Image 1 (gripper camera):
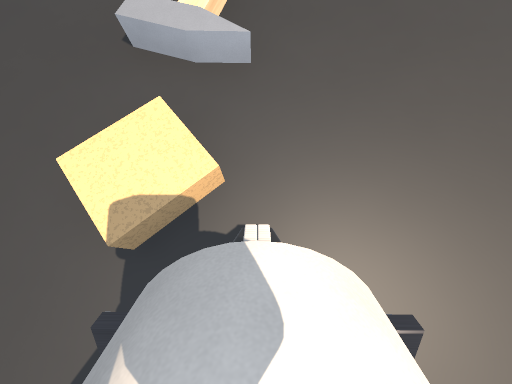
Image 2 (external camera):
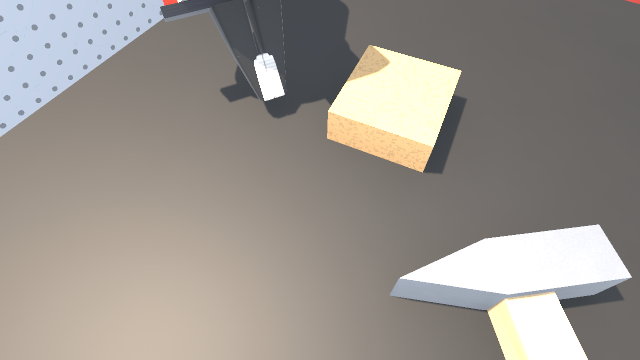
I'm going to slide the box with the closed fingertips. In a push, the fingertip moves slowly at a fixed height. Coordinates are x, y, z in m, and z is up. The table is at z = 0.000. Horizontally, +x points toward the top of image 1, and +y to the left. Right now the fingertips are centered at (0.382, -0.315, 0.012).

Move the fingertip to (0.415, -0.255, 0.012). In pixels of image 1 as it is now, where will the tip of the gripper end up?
(157, 178)

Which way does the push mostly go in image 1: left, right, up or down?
left

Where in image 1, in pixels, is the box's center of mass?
(146, 170)

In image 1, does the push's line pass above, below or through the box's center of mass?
Through it

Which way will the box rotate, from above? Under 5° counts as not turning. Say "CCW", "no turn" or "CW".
no turn
